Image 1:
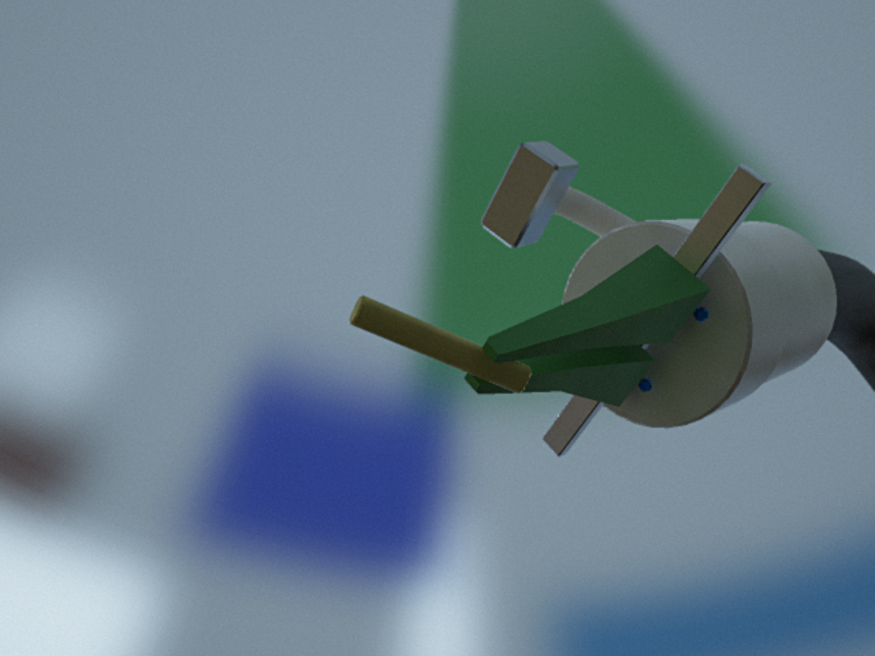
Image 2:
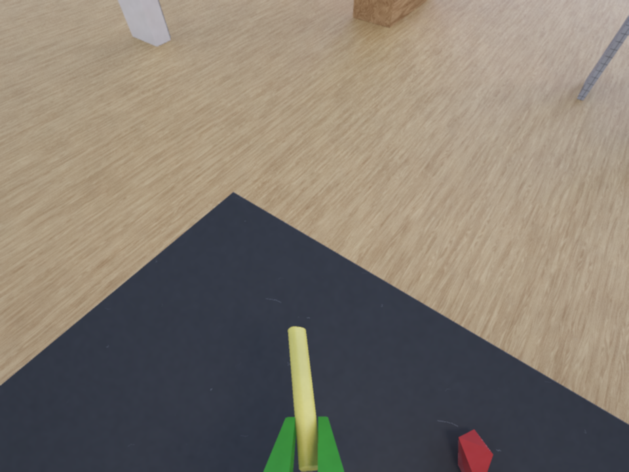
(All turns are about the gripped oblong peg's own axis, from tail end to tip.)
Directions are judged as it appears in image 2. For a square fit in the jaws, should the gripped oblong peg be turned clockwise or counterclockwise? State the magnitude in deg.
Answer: counterclockwise, 29°
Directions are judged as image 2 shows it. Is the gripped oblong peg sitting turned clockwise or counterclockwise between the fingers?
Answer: clockwise
